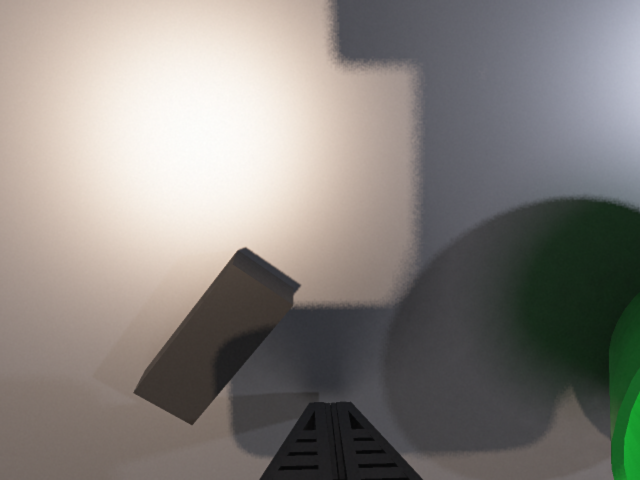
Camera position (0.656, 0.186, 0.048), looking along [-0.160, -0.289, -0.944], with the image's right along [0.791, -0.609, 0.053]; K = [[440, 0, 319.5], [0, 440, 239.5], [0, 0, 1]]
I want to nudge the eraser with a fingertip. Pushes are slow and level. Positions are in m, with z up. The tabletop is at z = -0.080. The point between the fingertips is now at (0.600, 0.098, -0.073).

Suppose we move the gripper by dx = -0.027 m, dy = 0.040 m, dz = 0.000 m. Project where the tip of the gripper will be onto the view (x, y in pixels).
(186, 379)

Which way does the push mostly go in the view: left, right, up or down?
left

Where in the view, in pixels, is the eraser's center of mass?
(214, 339)

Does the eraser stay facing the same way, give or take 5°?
No
